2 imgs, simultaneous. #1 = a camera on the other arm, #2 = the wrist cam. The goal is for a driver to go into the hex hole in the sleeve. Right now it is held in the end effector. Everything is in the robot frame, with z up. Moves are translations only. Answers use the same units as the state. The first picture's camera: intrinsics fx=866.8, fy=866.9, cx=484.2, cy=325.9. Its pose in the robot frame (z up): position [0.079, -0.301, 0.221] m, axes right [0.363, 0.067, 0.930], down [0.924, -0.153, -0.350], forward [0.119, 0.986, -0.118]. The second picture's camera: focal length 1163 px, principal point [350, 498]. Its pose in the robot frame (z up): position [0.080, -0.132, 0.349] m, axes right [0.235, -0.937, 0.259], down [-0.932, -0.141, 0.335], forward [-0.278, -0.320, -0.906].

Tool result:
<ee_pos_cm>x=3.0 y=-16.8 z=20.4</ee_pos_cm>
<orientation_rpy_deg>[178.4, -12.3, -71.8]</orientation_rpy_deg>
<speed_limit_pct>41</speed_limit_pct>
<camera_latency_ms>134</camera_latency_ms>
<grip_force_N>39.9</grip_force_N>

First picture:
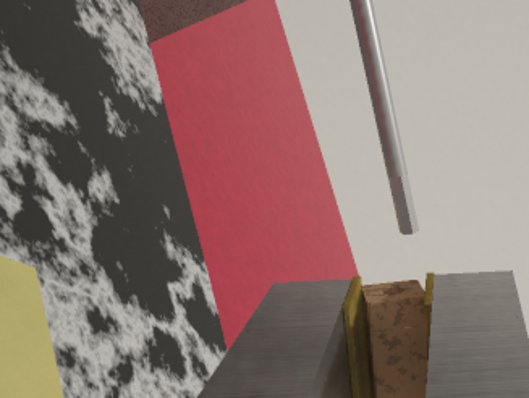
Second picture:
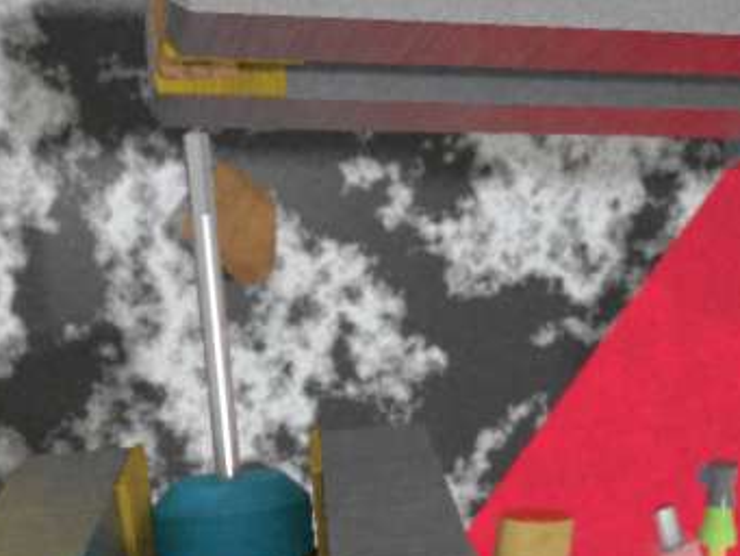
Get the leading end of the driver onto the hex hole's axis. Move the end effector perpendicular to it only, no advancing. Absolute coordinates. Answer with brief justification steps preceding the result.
Now at x=3.0 y=-16.8 z=20.4
Move by x=-0.1 y=-0.2 z=-0.3
x: 3.0 - 0.1 = 2.9
y: -16.8 - 0.2 = -17.0
z: 20.4 - 0.3 = 20.1
=> x=2.9 y=-17.0 z=20.1
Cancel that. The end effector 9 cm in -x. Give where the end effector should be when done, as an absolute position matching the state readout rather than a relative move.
x=-6.0 y=-16.8 z=20.4
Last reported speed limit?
41%
